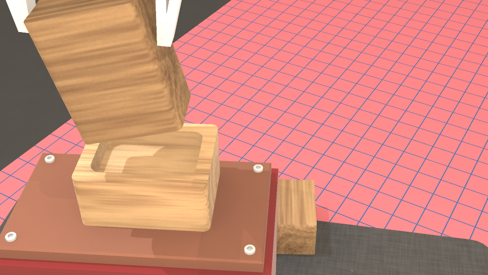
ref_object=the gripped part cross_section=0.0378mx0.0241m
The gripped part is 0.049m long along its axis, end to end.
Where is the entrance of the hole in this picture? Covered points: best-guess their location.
[148, 151]
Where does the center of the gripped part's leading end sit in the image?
[138, 117]
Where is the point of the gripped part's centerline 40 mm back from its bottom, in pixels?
[97, 22]
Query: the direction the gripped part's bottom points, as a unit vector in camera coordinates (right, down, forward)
[0.24, 0.77, 0.59]
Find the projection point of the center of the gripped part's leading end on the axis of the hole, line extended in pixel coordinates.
[142, 108]
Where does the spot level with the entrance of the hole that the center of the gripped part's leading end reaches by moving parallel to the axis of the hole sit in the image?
[144, 161]
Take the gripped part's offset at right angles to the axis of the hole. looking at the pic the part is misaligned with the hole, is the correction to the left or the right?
to the right
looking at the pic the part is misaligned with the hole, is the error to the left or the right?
to the left
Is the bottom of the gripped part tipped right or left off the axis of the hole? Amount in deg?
Right, 13°
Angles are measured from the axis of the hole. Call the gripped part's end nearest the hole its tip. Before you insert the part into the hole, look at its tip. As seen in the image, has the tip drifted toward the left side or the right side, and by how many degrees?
The right side, 13 degrees
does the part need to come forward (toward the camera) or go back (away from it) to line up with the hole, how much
back, 6 mm
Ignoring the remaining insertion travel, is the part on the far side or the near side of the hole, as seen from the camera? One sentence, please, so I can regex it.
It is on the near side.
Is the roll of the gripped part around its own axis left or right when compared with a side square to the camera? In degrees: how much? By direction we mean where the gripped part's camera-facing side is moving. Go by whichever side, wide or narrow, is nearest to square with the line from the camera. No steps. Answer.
Left, 25°
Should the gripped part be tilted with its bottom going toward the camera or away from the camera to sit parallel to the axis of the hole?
Away
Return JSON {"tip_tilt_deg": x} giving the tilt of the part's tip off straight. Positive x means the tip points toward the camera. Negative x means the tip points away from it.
{"tip_tilt_deg": 4}
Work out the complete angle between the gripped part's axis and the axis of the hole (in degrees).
13°
